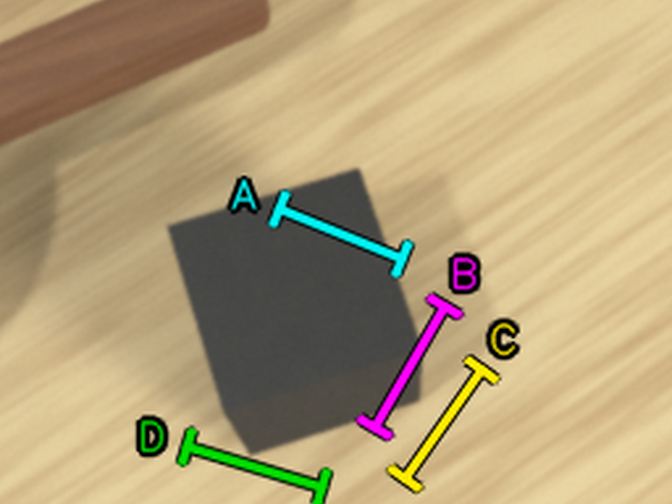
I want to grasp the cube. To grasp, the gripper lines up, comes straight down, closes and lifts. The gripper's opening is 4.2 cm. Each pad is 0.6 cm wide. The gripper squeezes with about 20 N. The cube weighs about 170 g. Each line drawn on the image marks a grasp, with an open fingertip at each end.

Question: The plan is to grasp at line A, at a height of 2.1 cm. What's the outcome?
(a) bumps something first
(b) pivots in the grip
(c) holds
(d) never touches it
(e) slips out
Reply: e
